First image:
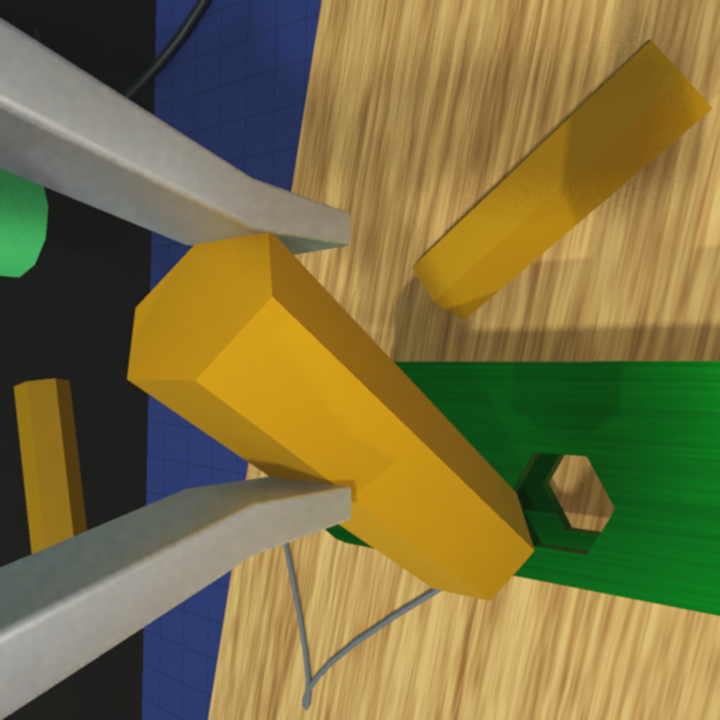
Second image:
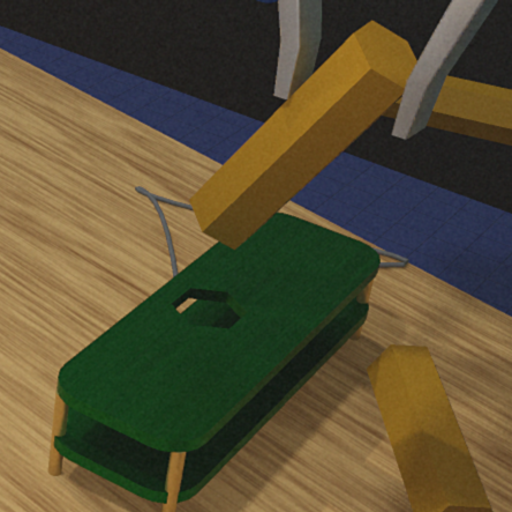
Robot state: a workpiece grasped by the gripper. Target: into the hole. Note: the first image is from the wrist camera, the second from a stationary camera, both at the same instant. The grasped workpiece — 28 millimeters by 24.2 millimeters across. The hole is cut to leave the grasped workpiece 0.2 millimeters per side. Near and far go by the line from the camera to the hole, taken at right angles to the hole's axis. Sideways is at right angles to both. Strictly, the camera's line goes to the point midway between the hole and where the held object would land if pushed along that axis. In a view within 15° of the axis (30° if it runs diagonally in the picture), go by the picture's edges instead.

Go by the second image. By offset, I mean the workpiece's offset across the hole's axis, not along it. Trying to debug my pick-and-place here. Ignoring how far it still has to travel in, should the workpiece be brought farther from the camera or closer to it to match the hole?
Closer
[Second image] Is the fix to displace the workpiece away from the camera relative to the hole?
No
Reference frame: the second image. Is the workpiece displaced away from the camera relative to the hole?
Yes
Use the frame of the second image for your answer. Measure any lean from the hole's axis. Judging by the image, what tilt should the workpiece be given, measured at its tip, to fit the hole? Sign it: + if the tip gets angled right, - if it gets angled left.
28°
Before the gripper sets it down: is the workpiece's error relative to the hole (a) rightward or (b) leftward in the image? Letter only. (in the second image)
b
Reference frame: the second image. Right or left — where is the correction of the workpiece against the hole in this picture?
Right
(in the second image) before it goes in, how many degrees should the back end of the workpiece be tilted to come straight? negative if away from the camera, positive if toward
-14°
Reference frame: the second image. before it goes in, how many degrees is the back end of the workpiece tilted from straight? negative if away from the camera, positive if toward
+14°
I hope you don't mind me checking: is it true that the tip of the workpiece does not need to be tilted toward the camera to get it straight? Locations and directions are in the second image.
No
